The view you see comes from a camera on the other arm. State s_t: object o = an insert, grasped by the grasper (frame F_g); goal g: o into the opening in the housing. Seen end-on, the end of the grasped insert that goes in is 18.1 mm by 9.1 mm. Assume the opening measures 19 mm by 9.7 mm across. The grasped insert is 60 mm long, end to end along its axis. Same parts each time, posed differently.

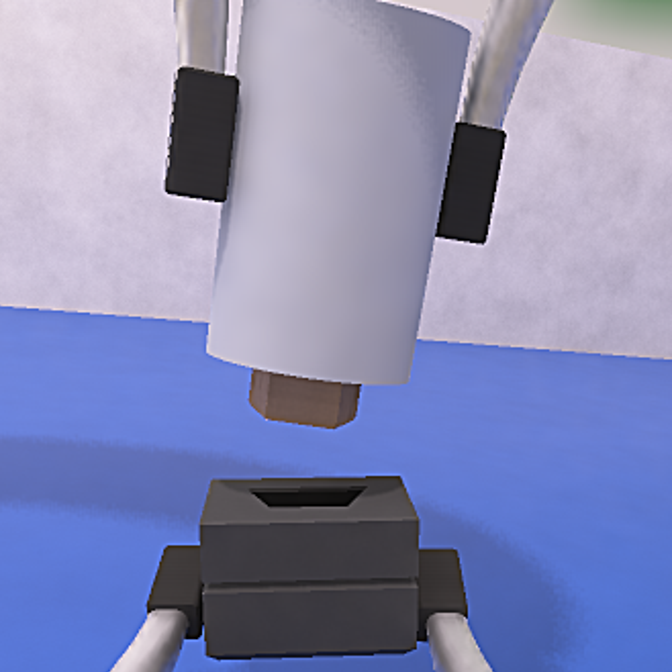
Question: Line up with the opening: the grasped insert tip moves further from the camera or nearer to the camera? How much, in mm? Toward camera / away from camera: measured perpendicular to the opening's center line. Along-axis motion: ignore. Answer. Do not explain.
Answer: 2 mm nearer
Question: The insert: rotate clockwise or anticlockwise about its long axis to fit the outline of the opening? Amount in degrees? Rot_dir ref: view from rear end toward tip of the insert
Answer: 3 deg anticlockwise
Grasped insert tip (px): [300, 418]
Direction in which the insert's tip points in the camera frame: [-0.15, 0.95, 0.28]

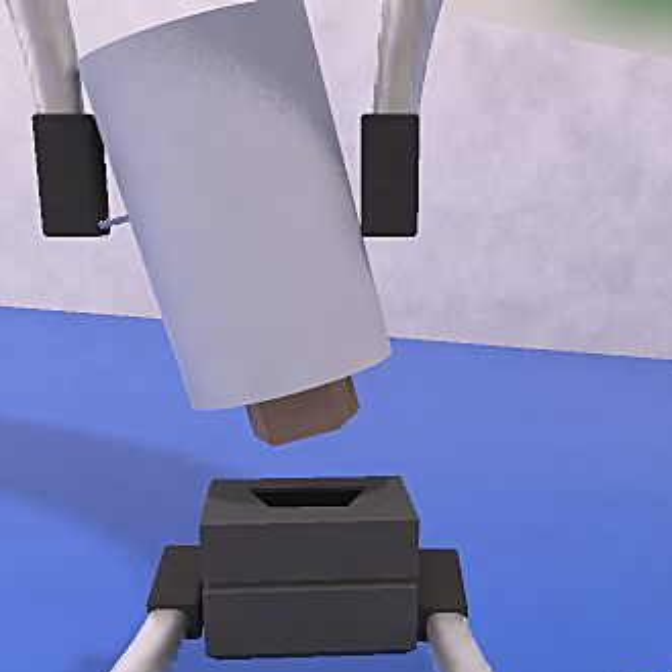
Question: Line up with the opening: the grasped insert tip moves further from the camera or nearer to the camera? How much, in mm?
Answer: 0 mm
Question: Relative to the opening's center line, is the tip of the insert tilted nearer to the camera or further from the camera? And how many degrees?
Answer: 1 deg further
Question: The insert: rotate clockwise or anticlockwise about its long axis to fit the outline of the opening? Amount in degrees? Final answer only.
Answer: 3 deg anticlockwise
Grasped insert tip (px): [307, 431]
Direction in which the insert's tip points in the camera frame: [0.26, 0.92, 0.31]

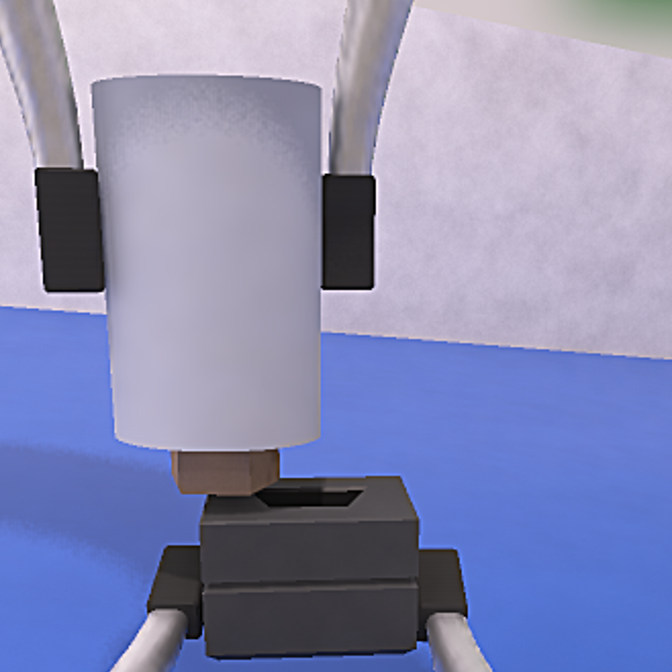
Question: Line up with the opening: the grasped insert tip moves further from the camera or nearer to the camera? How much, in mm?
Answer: 0 mm
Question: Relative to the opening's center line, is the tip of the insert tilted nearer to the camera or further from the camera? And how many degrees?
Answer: 1 deg nearer
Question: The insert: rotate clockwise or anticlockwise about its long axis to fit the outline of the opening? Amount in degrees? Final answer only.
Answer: 8 deg anticlockwise
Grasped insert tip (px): [220, 487]
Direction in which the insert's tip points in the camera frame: [-0.01, 0.96, 0.27]

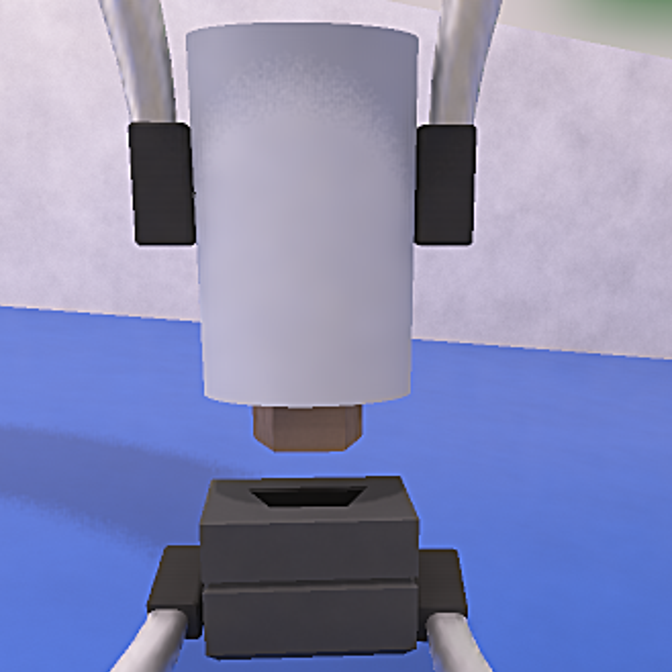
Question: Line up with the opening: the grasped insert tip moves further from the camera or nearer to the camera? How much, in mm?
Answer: 0 mm
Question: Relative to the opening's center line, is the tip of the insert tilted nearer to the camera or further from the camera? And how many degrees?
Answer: 0 deg
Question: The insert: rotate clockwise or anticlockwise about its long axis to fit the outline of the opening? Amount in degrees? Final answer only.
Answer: 0 deg
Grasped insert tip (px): [308, 445]
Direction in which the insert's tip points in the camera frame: [0.00, 0.96, 0.29]

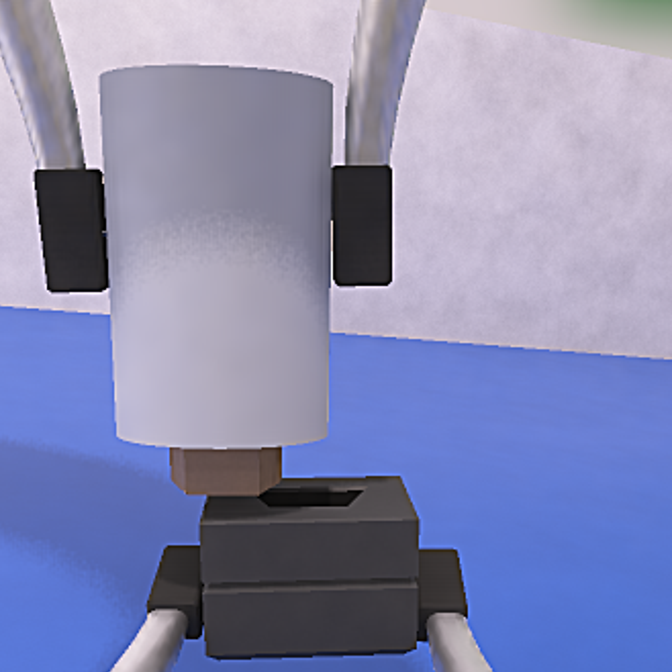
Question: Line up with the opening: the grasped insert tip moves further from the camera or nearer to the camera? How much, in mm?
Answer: 3 mm further
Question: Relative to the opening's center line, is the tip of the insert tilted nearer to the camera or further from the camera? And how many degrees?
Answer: 3 deg nearer
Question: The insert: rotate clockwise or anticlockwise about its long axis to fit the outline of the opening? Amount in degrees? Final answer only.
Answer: 1 deg anticlockwise
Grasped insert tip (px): [224, 488]
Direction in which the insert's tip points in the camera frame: [-0.02, 0.97, 0.24]

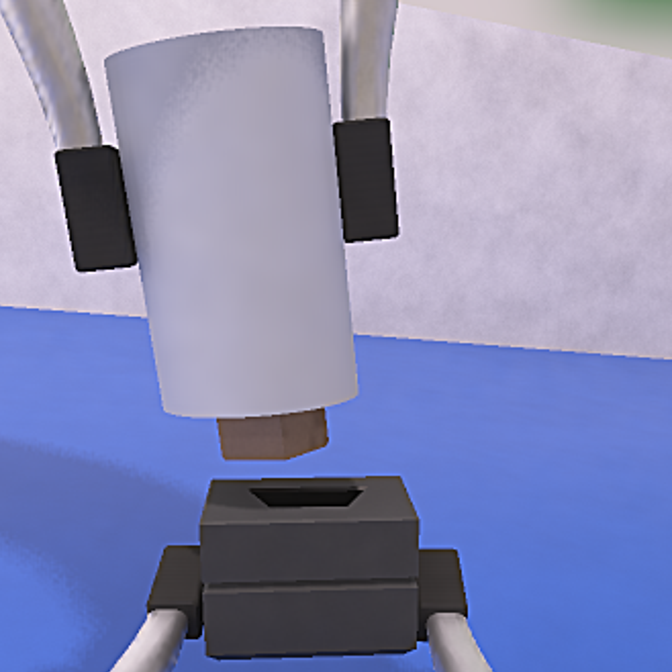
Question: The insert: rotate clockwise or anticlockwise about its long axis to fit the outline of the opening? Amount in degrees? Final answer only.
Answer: 27 deg anticlockwise
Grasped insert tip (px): [267, 453]
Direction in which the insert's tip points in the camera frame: [0.10, 0.95, 0.29]

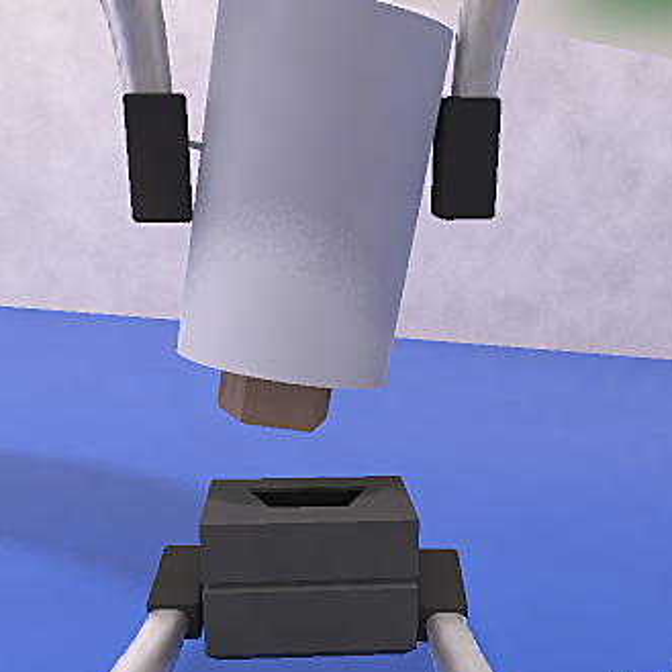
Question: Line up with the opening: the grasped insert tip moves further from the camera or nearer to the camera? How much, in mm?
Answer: 1 mm further
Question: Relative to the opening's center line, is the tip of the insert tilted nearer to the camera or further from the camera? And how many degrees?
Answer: 1 deg further
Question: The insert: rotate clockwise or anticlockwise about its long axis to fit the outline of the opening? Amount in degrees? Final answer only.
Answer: 5 deg clockwise
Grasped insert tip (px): [274, 421]
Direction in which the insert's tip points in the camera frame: [-0.18, 0.94, 0.29]
